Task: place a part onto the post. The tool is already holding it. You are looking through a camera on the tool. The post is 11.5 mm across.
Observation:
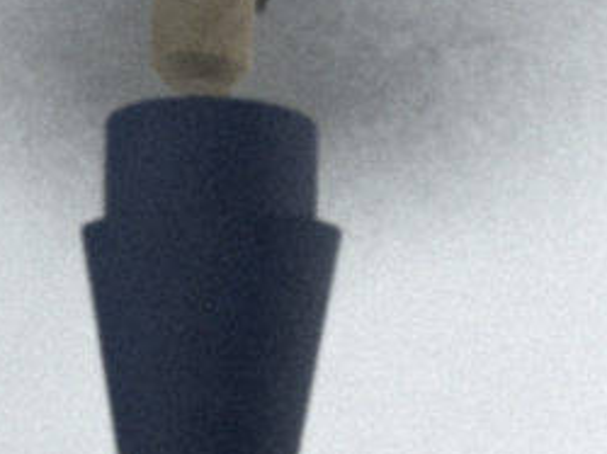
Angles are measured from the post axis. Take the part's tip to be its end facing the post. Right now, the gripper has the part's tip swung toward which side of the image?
Left
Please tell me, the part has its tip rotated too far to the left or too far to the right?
Too far to the left.
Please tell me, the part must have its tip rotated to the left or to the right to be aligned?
To the right.
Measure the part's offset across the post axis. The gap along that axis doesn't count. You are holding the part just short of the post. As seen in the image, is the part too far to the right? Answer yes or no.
Yes
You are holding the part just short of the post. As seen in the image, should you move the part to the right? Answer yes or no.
No
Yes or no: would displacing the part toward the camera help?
No
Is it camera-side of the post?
Yes.
